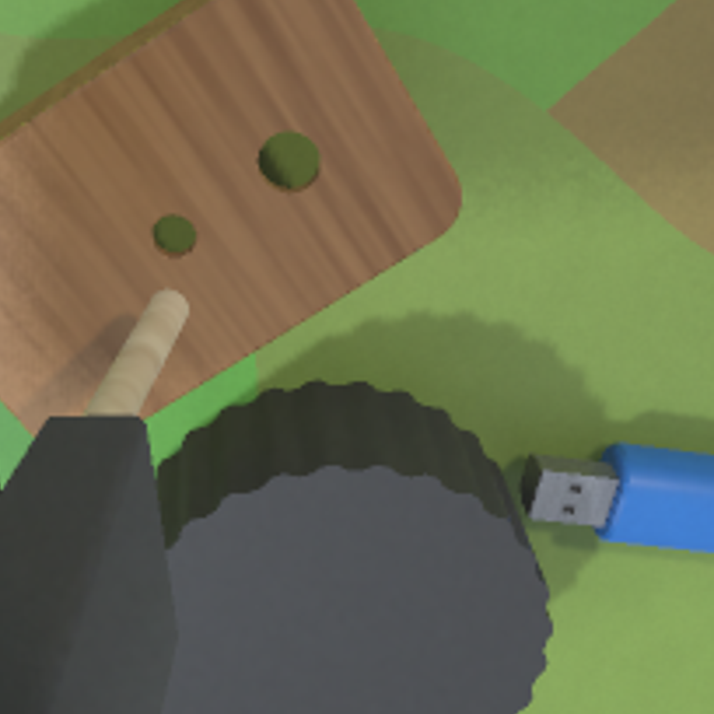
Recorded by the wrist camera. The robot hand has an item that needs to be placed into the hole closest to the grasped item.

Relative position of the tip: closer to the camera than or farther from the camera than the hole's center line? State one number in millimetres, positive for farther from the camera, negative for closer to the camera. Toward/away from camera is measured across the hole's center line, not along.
4
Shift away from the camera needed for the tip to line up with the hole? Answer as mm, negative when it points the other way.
-4
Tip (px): (169,307)
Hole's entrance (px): (173,236)
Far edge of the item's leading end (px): (168,325)
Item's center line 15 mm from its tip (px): (136,367)
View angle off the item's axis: 25 deg
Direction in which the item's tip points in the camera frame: [0.02, -0.50, 0.86]
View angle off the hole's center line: 19 deg
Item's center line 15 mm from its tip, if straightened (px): (166,370)
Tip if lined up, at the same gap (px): (172,269)
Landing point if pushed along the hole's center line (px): (171,273)
